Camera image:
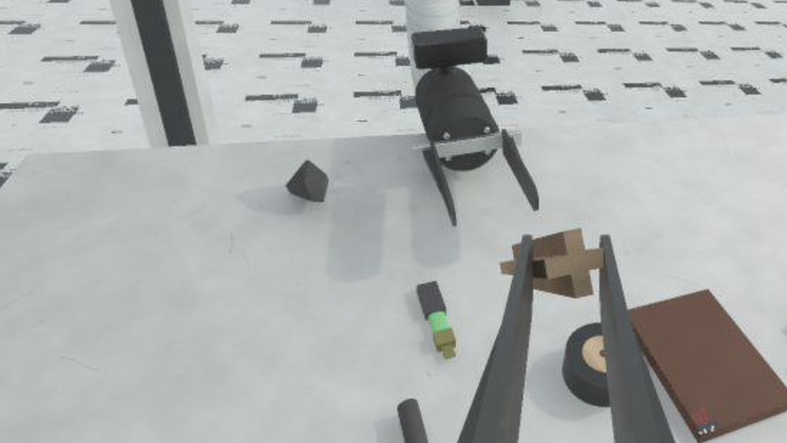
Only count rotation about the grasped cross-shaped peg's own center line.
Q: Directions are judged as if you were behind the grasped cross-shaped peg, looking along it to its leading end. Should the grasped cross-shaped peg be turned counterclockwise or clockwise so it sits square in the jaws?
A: clockwise

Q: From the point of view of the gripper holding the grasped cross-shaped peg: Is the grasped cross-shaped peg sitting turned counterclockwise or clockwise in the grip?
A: counterclockwise

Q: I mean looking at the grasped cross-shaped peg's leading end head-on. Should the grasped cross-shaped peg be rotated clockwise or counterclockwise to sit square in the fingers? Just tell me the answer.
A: counterclockwise

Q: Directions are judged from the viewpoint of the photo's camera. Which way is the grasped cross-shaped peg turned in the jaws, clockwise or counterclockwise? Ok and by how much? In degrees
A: 10.9° counterclockwise
